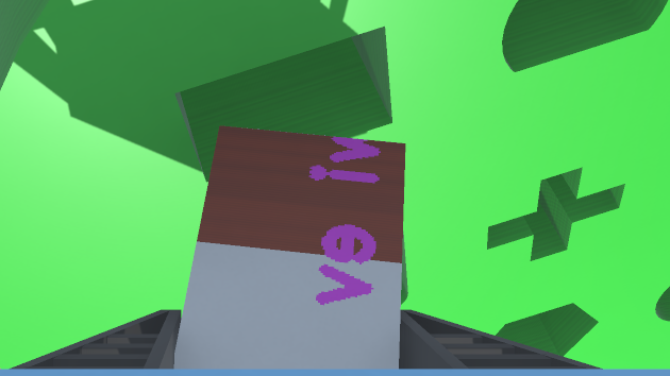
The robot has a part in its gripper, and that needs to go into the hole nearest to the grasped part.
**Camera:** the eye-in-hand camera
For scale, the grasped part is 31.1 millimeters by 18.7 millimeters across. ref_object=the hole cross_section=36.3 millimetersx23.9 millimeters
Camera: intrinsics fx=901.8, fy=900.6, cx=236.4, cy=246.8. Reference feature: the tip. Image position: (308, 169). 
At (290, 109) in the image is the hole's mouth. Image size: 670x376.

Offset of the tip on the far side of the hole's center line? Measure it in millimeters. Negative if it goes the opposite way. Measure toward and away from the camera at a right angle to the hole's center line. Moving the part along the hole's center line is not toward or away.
+6.7
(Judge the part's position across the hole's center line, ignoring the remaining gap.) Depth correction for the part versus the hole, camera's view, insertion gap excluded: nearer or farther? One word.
nearer
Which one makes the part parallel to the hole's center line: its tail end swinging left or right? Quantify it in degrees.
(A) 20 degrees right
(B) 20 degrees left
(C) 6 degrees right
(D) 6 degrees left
A
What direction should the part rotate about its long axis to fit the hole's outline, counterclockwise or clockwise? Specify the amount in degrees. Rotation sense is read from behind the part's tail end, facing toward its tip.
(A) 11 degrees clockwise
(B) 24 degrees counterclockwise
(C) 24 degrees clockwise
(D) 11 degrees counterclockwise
D
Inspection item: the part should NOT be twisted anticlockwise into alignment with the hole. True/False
False
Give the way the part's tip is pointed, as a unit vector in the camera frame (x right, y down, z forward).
[0.13, -0.80, 0.58]
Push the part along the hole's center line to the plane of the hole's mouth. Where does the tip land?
(294, 134)
